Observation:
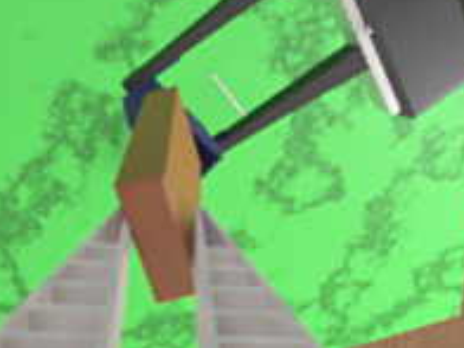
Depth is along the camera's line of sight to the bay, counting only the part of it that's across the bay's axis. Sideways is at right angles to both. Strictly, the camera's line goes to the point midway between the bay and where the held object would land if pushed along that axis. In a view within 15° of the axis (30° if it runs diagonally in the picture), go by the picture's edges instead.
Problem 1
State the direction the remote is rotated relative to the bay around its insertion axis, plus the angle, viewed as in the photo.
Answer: clockwise, 29°

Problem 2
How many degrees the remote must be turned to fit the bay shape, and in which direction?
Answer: 29° counterclockwise

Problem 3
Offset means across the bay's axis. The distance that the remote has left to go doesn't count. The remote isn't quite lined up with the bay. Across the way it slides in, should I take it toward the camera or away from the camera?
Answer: away

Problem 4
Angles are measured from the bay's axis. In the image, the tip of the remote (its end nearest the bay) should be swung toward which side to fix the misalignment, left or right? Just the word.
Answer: left

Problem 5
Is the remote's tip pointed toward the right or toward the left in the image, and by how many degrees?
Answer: Toward the right, 8°

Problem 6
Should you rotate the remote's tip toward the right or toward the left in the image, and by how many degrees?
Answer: Toward the left, 8°

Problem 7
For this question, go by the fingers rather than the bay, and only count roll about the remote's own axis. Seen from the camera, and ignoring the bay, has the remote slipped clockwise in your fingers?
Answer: No

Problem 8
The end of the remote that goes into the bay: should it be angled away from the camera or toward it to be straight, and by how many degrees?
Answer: Toward the camera, 6°

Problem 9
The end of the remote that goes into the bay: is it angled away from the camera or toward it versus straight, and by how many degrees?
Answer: Away from the camera, 6°
